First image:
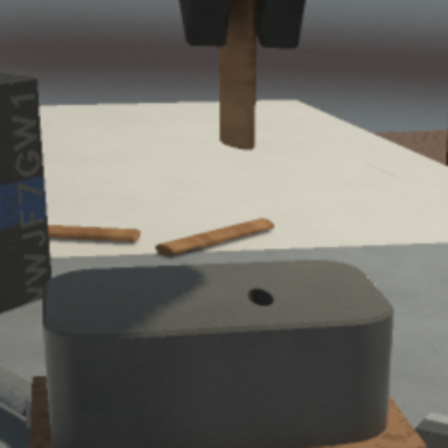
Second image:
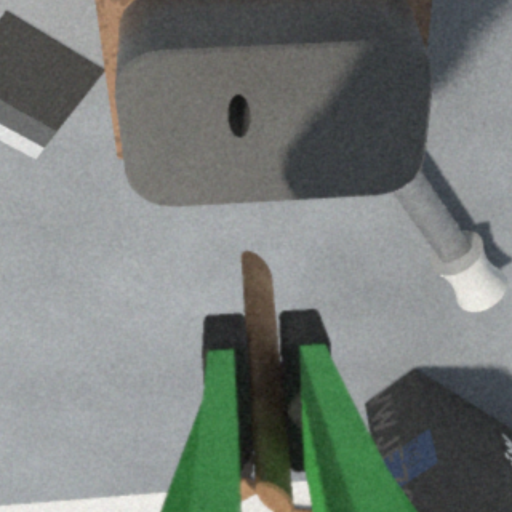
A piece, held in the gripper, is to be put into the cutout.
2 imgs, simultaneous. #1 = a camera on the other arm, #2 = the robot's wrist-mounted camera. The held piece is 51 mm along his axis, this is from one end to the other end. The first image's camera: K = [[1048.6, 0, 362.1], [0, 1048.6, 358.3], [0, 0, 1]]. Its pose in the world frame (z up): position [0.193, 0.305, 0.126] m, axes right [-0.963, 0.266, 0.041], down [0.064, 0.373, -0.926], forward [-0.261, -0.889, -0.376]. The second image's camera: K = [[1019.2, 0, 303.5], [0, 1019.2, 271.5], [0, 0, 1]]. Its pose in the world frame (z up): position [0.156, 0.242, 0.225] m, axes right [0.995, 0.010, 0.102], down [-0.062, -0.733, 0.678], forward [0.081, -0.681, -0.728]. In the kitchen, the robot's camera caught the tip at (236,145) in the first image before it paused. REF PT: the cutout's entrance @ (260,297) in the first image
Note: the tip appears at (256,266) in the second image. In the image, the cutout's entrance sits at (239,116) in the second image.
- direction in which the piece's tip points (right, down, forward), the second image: [-0.09, -0.67, 0.74]
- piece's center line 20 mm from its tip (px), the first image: (238,30)
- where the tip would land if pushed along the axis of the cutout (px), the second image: (248,188)
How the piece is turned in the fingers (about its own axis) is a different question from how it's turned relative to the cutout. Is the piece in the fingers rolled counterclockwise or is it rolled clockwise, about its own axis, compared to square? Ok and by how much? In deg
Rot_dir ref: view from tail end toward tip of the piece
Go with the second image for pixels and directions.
counterclockwise, 27°
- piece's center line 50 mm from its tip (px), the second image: (274,494)
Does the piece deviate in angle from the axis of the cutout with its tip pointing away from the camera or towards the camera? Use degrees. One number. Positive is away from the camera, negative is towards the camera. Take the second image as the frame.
1
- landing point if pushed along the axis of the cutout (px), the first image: (237,268)
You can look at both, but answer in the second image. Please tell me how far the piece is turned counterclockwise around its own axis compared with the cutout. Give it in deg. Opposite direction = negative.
27
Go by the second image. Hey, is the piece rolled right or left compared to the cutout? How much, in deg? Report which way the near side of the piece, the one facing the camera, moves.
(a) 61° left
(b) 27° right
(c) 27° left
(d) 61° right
c
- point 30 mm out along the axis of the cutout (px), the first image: (261,123)
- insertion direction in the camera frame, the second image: [-0.10, -0.68, 0.73]
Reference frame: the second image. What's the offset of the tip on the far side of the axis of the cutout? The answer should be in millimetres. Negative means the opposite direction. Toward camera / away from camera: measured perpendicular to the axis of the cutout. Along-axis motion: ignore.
17.1
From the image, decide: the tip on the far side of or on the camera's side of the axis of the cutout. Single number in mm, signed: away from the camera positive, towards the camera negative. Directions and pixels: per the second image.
17.1
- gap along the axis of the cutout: 23.0 mm
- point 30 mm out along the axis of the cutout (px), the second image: (249,219)
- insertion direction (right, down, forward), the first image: [-0.04, 0.93, 0.38]
